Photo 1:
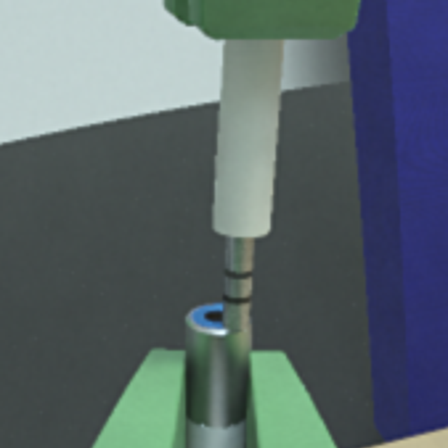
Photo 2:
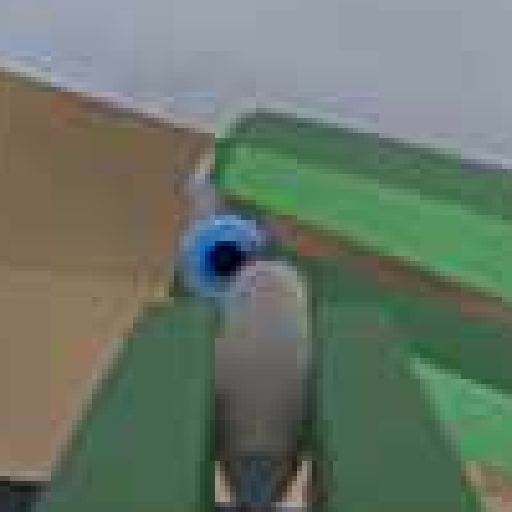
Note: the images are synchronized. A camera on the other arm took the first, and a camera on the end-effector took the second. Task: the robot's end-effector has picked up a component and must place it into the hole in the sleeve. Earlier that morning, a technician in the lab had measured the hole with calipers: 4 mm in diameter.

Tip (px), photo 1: (235, 328)
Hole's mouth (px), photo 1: (218, 316)
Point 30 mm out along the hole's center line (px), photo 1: (225, 97)
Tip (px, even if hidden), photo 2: (270, 251)
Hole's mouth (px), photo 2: (225, 259)
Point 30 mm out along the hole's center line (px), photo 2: (215, 382)
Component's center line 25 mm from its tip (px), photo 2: (265, 341)
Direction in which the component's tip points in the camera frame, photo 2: [-0.09, -0.38, 0.92]
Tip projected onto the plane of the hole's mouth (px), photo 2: (270, 250)
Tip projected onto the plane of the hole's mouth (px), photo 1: (235, 330)

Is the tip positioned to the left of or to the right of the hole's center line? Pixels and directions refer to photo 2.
Right

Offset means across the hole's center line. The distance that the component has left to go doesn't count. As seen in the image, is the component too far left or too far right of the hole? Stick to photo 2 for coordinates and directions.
Too far right

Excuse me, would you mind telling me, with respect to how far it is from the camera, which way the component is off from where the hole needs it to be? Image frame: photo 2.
Too near the camera

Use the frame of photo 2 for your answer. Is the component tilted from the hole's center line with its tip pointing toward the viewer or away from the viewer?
Away

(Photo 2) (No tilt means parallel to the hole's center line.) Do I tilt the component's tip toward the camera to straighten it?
Yes.
